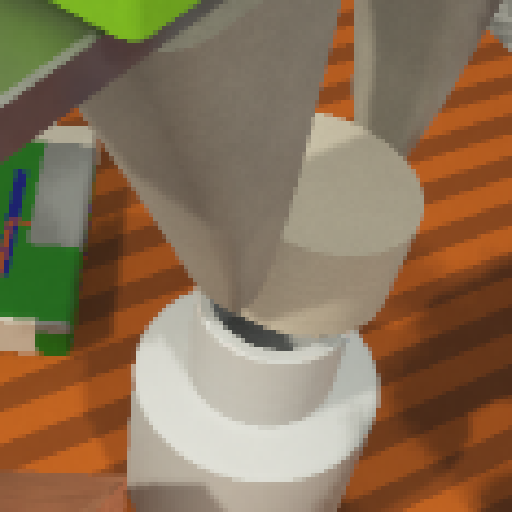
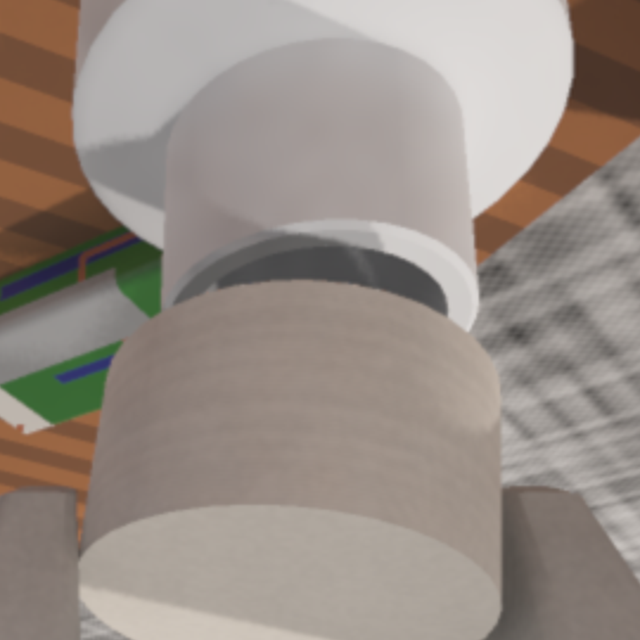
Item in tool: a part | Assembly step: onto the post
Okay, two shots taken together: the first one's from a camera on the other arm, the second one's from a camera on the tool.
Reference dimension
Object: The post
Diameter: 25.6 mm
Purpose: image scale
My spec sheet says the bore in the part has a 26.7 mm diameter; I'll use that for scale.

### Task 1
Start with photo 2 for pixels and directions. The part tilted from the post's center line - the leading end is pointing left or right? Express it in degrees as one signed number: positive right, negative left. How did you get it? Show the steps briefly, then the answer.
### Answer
Leading end at (294, 403)
10 mm back along its center line: (285, 512)
If it were straight, that would be at (296, 515)
The difference has a component of 10.7 px left
At about 13.34 px/mm, that's 10.7 / 13.34 = 0.8 mm
Its rear end leans asin(0.8 / 10) = 5° that way, so its leading end points right
So: 5
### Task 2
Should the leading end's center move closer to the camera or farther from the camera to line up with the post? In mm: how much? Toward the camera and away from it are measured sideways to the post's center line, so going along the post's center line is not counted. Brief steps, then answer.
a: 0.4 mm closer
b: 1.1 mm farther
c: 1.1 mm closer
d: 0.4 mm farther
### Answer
Photo 2: leading end at (294, 403), post at (314, 327)
Photo 1: leading end at (293, 262), post at (275, 297)
Let g be the gap along the axis, d the offset away from photo 2's camera, and s the offset to the right in photo 2
s ≈ -1.7 mm
In photo 2 it looks 5.8 mm out along the axis: 0.83 g + 0.56 d + 0.01 s = 5.8
In photo 1 it looks 1.5 mm across the axis (right is positive): -0.97 d - 0.26 s = 1.5
Solving: g = 7.7 mm, d = -1.1 mm
So: b
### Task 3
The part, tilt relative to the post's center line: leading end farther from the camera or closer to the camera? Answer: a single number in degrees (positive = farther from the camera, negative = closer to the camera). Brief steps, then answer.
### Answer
If it were straight, the part would be seen about 59° from end-on
It's seen about 56° from end-on
Its rear end leans 59 - 56 = 3° closer to the camera, so its leading end points farther from the camera
So: 3
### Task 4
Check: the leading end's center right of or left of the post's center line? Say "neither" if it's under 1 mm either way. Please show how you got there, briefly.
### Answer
Leading end at (294, 403), post at (314, 327)
Gap along the axis ≈ 7.8 mm
Pushed straight on, it lands at (293, 321)
Its miss has a component of 20.7 px left
Scale that way ≈ 12.41 px/mm
Offset = 20.7 / 12.41 = 1.7 mm
So: left
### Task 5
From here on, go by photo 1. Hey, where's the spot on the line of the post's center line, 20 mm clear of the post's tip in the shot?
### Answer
(295, 212)
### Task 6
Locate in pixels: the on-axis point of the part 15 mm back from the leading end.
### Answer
(318, 192)
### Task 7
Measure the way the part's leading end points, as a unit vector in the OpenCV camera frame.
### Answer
[-0.12, 0.56, 0.82]
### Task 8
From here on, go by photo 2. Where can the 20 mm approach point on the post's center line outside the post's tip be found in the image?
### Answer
(319, 547)
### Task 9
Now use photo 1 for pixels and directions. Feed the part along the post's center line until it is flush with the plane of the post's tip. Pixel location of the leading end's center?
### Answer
(286, 293)
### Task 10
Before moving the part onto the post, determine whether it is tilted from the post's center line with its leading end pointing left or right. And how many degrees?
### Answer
left, 4 degrees
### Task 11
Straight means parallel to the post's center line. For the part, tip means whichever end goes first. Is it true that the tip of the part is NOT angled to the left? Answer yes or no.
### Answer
no
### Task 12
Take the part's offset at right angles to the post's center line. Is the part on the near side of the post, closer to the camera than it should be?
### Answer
No
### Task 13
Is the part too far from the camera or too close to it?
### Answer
Too far from the camera, by 1.3 mm.
